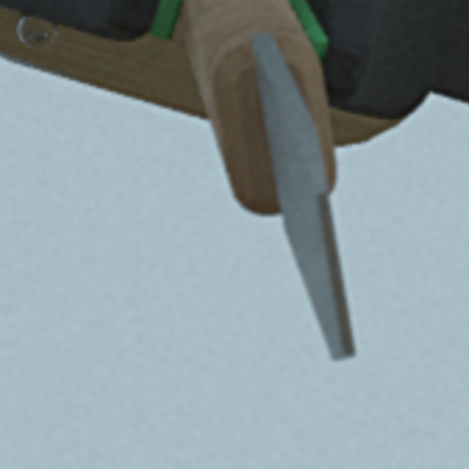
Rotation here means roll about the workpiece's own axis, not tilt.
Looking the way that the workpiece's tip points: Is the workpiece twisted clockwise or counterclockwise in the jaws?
clockwise
